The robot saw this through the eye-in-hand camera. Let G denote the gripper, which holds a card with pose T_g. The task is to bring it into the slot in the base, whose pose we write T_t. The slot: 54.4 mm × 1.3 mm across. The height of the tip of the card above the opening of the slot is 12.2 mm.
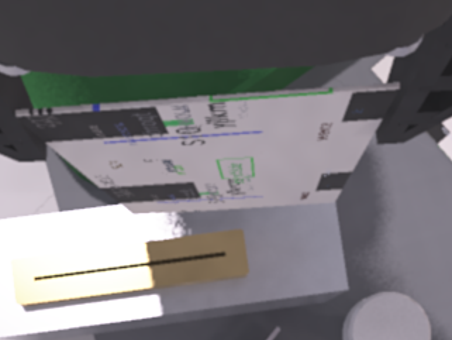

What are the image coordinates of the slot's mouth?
[130, 266]

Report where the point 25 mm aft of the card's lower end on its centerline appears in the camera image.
[227, 188]

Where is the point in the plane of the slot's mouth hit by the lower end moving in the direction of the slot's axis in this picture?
[230, 217]

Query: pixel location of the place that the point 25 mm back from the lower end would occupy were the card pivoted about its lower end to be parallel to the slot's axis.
[238, 180]

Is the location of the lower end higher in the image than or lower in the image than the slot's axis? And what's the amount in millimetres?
14 mm higher

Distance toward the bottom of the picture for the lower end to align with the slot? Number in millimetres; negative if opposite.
+14

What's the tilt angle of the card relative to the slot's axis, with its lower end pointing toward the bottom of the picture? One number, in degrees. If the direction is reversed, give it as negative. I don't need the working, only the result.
-4

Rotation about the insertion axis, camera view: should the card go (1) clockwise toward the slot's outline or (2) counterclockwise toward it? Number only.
2

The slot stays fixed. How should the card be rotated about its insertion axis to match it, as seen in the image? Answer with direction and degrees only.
counterclockwise 5 degrees

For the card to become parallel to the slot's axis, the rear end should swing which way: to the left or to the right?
right

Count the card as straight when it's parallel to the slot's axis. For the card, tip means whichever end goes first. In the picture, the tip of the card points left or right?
right
